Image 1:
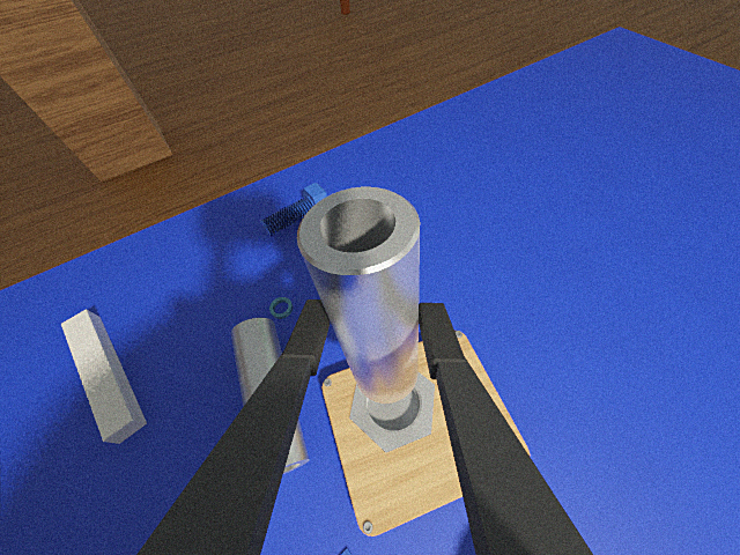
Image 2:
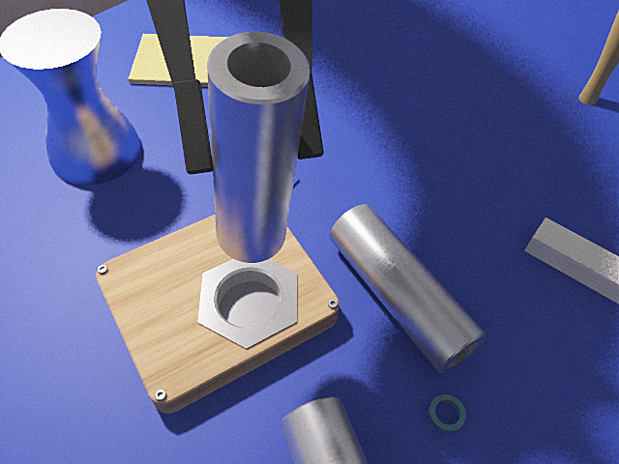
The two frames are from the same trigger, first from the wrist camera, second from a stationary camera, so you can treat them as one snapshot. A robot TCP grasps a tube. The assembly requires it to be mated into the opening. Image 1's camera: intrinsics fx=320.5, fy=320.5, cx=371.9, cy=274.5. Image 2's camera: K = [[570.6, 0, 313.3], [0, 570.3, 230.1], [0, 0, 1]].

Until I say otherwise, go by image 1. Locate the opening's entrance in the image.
[393, 401]
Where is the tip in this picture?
[385, 370]
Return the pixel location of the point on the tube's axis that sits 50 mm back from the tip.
[377, 326]
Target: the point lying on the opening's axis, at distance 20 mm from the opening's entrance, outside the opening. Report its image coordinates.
[393, 394]
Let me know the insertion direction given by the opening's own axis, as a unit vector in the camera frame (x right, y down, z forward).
[0.04, 0.54, 0.84]
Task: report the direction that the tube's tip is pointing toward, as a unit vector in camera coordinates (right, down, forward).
[0.11, 0.61, 0.79]
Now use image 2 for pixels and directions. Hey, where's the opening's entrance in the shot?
[248, 296]
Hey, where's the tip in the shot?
[251, 232]
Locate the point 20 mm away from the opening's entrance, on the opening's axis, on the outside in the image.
[246, 279]
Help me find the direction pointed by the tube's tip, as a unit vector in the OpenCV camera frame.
[-0.12, 0.52, 0.85]
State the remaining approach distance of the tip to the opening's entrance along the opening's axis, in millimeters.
67.9 mm
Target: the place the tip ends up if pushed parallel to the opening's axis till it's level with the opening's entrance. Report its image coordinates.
[257, 298]
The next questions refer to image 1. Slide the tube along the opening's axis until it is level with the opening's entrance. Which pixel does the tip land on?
[386, 397]
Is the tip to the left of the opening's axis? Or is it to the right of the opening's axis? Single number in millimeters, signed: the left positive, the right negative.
+4.9
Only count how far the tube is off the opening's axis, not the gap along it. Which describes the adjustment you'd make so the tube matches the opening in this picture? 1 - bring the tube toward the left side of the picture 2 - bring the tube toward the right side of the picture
2
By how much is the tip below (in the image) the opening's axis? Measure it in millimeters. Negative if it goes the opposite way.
-2.3
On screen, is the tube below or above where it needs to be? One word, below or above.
above
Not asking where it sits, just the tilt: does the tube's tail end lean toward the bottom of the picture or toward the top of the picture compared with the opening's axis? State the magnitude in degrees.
up, 5 deg
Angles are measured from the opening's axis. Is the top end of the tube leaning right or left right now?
Left
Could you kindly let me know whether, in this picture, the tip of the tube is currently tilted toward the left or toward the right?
The tip is tilted toward the right.
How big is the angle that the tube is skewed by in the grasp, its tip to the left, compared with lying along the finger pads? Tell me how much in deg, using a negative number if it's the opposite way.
-6
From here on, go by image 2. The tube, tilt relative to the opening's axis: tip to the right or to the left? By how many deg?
left, 4 deg
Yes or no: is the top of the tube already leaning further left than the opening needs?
no
